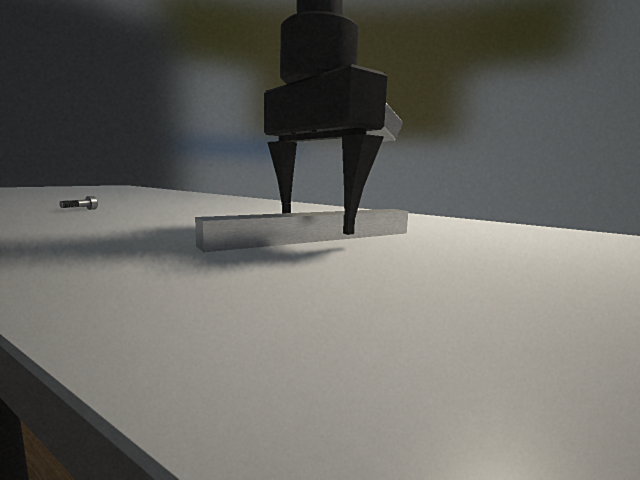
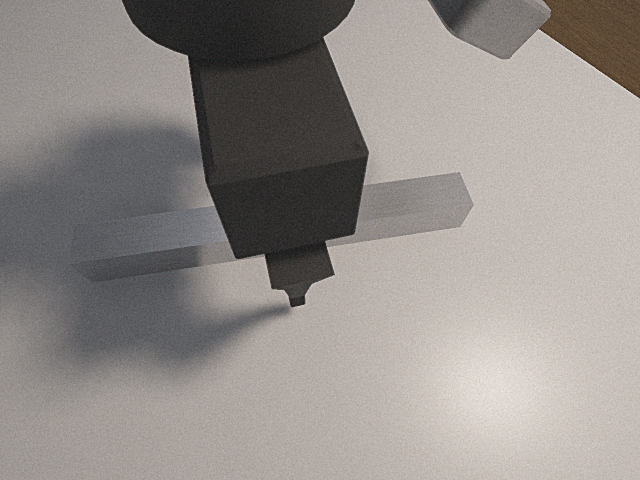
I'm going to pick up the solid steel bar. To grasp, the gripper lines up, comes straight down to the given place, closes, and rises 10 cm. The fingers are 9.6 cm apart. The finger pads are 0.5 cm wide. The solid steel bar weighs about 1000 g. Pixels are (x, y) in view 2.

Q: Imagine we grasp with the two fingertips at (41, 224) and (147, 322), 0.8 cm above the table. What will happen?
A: It slips out as the fingers close.
